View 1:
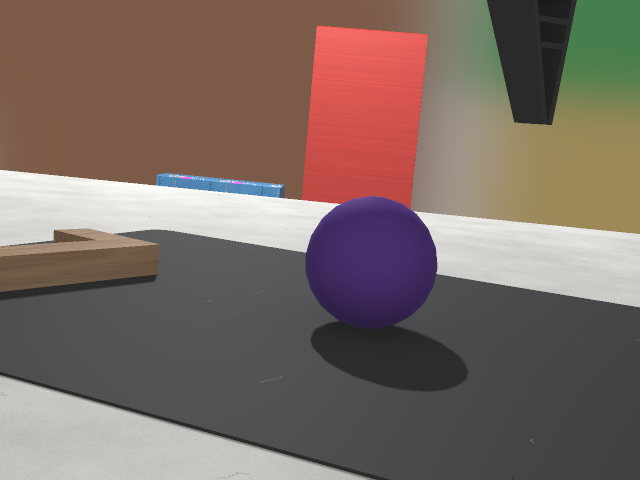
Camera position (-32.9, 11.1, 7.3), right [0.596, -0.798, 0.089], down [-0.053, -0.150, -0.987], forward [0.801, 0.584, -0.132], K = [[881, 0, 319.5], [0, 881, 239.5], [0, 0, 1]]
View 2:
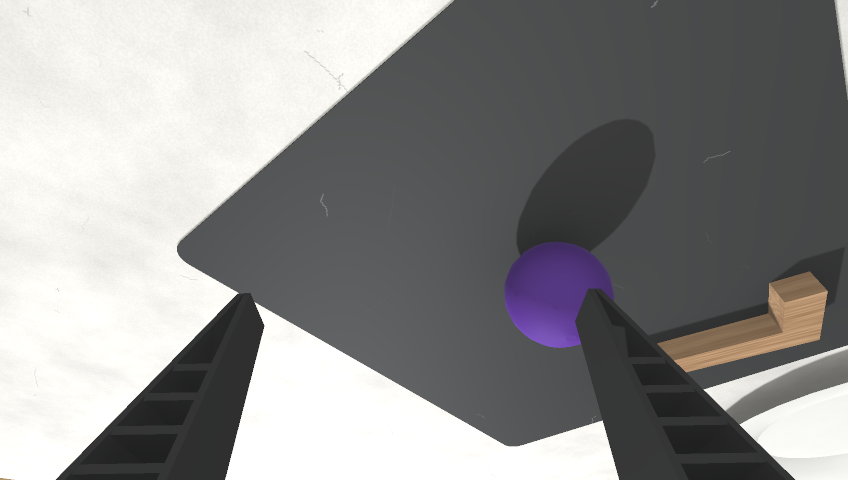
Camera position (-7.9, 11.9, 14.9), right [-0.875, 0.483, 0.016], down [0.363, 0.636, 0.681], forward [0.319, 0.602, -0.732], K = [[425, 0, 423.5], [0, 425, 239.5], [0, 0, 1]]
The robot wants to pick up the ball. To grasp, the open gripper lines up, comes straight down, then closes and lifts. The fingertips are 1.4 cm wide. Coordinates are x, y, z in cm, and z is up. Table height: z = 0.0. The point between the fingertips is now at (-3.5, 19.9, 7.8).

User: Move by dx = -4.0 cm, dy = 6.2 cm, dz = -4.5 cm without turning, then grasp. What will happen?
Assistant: It slips out as the fingers close.
